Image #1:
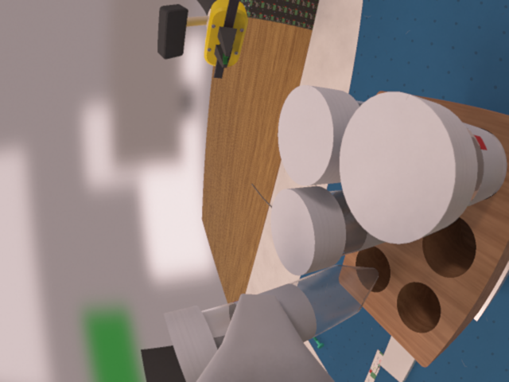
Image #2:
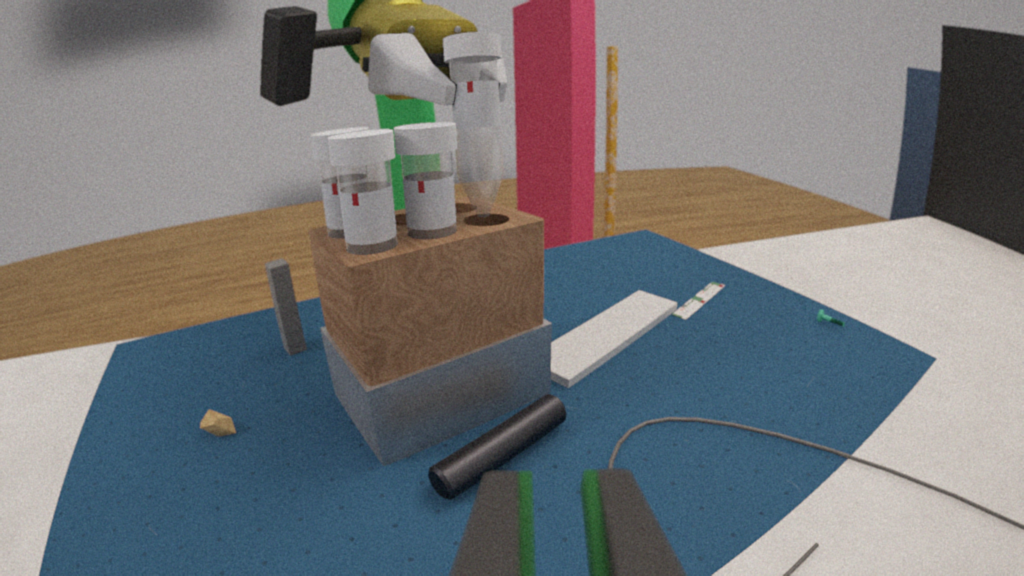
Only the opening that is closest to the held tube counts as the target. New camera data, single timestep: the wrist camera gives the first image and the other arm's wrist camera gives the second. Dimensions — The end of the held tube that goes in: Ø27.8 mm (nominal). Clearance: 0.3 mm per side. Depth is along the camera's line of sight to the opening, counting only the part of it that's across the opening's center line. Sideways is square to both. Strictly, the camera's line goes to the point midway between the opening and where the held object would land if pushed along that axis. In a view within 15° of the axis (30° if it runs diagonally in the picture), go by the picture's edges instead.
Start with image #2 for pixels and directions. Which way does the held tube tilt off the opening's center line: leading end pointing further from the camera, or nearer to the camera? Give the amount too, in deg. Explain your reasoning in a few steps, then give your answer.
If it were straight, the held tube would be seen about 75° from end-on
It's seen about 80° from end-on
Its tail end leans 80 - 75 = 5° further from the camera, so its leading end points nearer to the camera
Final answer: nearer, 5°
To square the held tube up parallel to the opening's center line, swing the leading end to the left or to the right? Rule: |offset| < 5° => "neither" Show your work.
Leading end at (483, 215)
50 mm back along its center line: (477, 133)
If it were straight, that would be at (480, 133)
The difference has a component of 2.4 px to the left
At about 1.71 px/mm, that's 2.4 / 1.71 = 1.4 mm
Its tail end leans asin(1.4 / 50) = 2° that way, so its leading end points to the right
Final answer: neither
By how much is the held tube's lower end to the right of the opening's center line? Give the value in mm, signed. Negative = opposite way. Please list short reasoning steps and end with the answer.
Leading end at (483, 215), opening at (486, 219)
Gap along the axis ≈ 1.6 mm
Pushed straight in, it lands at (483, 218)
Its miss has a component of 2.7 px to the left
Scale that way ≈ 1.65 px/mm
Offset = 2.7 / 1.65 = 1.6 mm
Final answer: -1.6
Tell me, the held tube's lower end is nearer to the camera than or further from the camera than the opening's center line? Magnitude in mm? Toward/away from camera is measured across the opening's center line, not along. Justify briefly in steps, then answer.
Image #2: leading end at (483, 215), opening at (486, 219)
Image #1: leading end at (374, 273), opening at (372, 269)
Let g be the gap along the axis, d the offset away from image #2's camera, and s the offset to the right in image #2
s ≈ -1.6 mm
In image #2 it looks 2.3 mm out along the axis: 0.96 g + 0.27 d = 2.3
In image #1 it looks 2.8 mm across the axis (down is positive): 0.99 d + 0.12 s = 2.8
Solving: g = 1.5 mm, d = 3.0 mm
Final answer: further, 3.0 mm
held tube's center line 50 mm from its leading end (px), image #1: (303, 309)
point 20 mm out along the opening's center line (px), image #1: (346, 279)
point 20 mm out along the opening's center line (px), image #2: (484, 187)
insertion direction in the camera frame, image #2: [0.02, 0.91, 0.40]
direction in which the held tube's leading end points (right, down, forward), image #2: [0.06, 0.95, 0.32]
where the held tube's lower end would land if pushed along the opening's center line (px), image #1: (375, 272)
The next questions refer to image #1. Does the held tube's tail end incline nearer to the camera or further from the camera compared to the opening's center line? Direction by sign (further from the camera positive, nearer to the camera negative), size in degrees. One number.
-2
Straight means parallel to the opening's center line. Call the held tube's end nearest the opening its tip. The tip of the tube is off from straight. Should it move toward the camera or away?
toward
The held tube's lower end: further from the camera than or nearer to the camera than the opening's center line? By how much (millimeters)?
nearer, 2.0 mm
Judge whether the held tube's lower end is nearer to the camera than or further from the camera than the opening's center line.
nearer
